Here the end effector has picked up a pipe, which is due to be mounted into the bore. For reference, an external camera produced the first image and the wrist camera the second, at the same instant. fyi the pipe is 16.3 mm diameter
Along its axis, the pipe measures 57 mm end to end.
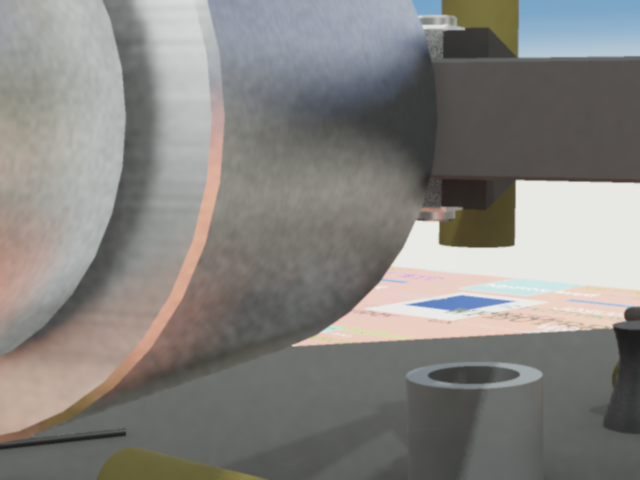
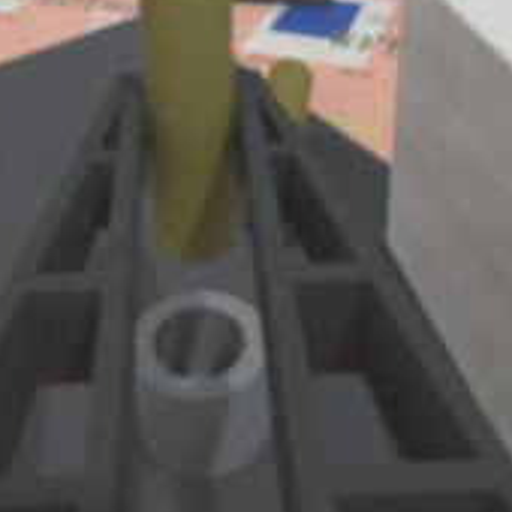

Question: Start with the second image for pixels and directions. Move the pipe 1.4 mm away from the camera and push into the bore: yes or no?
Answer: No. That move goes the wrong way. Move the pipe 1.4 mm toward the camera. Then guide it straight in.
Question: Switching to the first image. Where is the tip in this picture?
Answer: (476, 244)
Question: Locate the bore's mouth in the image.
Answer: (473, 374)
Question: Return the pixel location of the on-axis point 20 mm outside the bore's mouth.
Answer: (471, 282)
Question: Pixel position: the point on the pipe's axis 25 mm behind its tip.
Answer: (478, 127)
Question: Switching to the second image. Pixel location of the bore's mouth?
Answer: (199, 341)
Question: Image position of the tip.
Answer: (195, 235)
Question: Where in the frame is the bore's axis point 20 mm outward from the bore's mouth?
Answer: (193, 270)
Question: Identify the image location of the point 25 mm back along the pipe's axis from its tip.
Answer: (190, 129)
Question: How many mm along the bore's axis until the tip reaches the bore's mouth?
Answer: 28.1 mm
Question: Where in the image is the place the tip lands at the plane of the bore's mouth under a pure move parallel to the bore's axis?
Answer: (202, 336)
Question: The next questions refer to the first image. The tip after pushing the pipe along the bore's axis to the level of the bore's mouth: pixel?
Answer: (479, 373)
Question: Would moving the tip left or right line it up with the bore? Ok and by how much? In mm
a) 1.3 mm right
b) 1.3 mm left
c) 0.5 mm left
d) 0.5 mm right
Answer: b
